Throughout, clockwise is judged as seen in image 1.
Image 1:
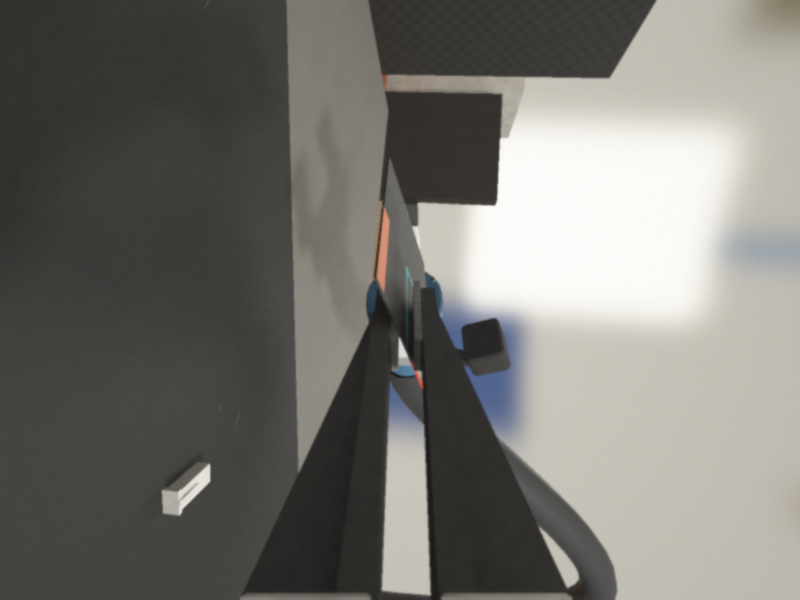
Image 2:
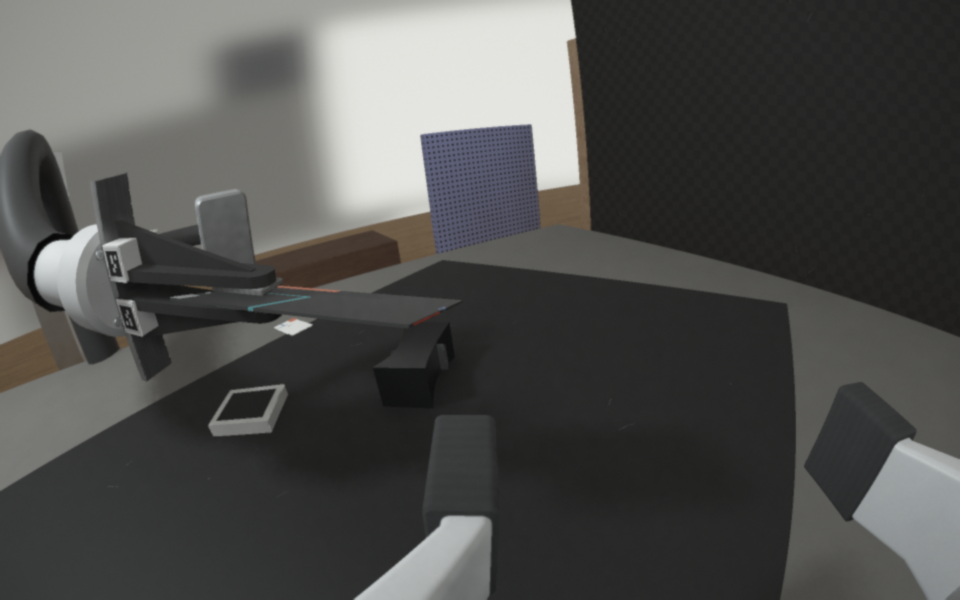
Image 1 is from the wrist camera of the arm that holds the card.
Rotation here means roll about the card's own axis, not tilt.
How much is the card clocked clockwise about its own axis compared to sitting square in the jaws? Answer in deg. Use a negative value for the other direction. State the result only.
-16.9

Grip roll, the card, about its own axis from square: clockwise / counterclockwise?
Counterclockwise
